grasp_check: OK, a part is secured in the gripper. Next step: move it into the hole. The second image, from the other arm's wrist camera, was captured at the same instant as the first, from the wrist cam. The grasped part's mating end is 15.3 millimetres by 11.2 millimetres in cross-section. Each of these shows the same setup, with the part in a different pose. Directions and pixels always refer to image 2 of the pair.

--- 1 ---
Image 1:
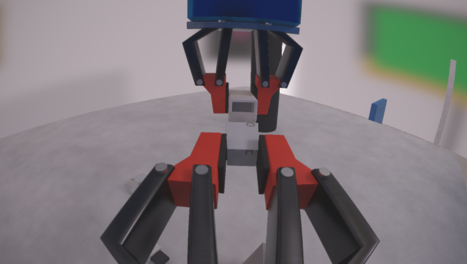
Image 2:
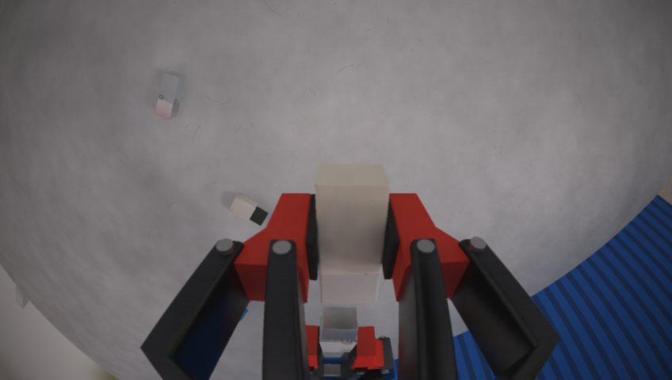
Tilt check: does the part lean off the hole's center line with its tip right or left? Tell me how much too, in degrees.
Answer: Right, 3°
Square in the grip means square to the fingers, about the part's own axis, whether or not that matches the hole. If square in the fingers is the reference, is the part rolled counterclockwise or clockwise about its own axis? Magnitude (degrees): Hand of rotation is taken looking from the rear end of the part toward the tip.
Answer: 0°
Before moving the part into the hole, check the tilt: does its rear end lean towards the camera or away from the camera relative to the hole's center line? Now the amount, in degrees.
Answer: Away, 14°
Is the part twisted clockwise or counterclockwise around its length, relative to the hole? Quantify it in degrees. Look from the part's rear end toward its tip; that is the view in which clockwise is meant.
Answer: 0°
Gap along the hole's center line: 19.5 mm

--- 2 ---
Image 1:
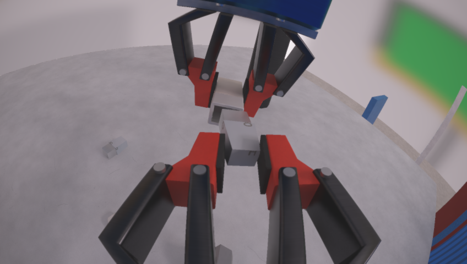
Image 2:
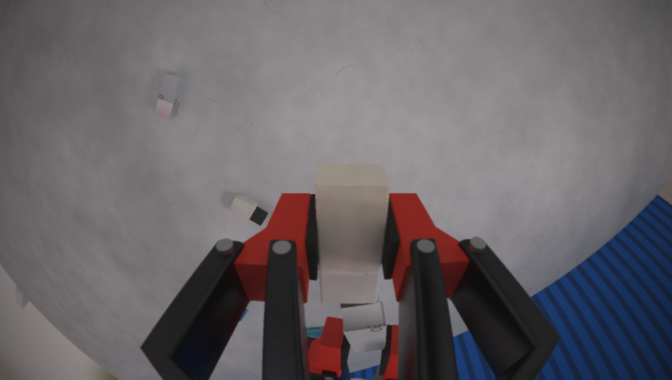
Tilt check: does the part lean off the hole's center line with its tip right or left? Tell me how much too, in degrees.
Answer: Left, 11°
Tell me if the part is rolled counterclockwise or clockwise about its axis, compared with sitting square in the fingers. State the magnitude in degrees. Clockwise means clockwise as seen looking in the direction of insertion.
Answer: Clockwise, 12°
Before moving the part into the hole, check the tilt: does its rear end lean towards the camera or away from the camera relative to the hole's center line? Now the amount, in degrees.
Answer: Away, 2°
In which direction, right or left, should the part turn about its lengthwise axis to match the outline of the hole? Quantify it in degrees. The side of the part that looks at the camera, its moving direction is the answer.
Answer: 0°
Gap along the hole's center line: 2.3 mm

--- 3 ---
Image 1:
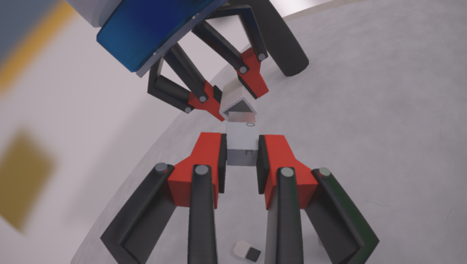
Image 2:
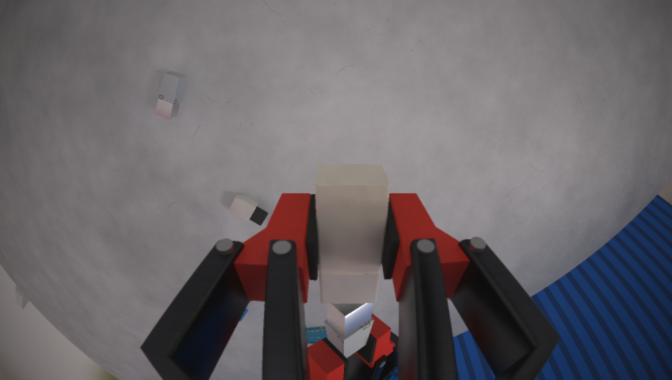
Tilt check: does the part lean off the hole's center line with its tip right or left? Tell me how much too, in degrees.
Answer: 0°
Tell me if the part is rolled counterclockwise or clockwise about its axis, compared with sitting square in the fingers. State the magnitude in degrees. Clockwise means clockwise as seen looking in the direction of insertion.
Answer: 0°
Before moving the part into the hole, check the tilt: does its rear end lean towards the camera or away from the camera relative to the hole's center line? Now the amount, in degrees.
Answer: 0°
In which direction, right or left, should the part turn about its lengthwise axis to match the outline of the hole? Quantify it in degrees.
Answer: Left, 39°
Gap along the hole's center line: 8.0 mm

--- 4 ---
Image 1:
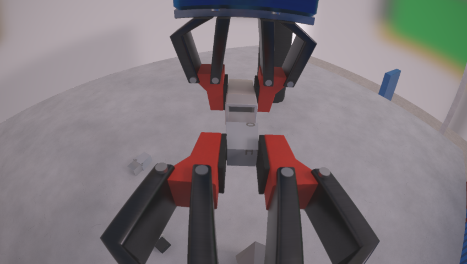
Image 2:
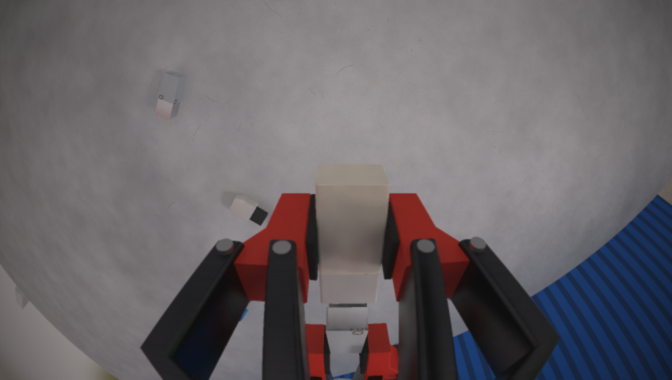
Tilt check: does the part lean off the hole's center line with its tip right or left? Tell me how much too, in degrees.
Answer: 0°
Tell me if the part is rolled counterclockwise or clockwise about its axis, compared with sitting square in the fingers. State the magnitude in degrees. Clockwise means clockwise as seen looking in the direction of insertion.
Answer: 0°
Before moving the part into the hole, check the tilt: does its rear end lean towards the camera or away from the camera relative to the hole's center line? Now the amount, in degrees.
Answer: 0°
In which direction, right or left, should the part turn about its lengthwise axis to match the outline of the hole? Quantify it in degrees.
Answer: 0°
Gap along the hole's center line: 5.1 mm

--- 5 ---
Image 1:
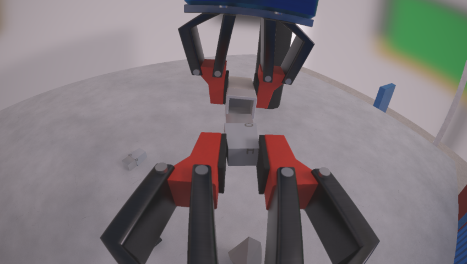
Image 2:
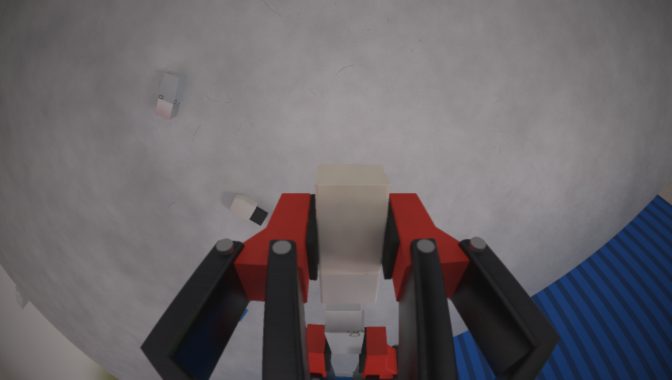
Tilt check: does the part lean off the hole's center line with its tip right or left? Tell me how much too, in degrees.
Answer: Left, 4°
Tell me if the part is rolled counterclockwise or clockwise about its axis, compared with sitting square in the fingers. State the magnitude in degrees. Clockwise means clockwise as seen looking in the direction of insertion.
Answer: 0°
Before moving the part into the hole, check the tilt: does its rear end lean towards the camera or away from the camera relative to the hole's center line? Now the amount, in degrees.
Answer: 0°
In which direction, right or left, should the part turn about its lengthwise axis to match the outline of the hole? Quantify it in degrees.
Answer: Right, 3°
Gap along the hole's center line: 12.2 mm

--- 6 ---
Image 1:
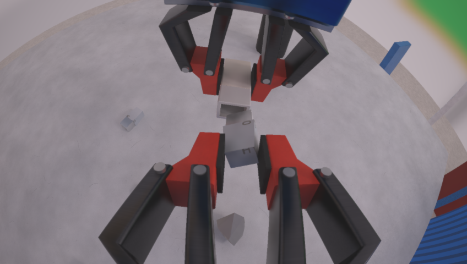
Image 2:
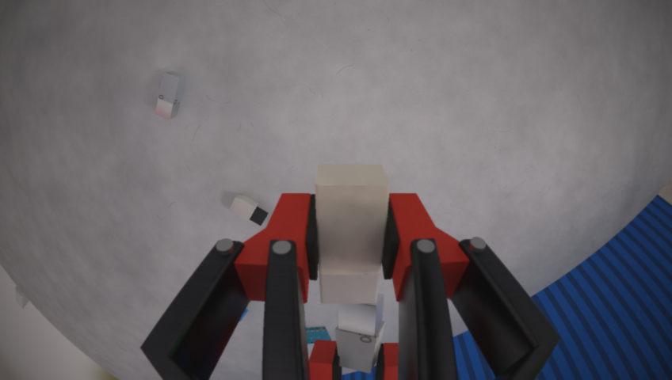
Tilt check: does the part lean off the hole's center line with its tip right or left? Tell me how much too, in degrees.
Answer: Left, 2°
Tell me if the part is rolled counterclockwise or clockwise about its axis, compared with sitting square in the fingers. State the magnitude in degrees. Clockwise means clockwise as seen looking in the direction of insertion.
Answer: Counterclockwise, 17°
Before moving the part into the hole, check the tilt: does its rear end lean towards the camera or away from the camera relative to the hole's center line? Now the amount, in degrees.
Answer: Towards, 20°
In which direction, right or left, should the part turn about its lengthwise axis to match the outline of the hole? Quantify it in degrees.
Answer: Right, 24°
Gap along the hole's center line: 4.9 mm
